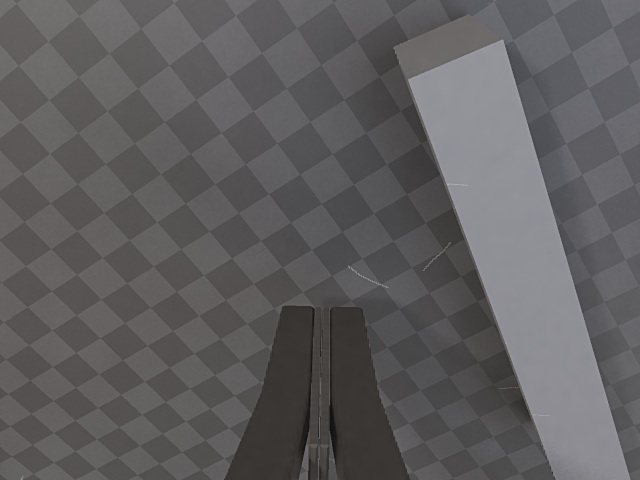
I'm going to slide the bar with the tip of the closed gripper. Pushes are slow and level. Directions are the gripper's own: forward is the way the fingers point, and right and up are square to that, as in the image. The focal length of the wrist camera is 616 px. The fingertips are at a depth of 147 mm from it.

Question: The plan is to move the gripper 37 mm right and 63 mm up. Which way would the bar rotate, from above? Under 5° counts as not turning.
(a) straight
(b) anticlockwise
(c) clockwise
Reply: c

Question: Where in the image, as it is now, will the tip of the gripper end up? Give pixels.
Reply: (525, 58)

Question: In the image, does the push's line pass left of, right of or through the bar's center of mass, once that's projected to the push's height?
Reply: Left of it
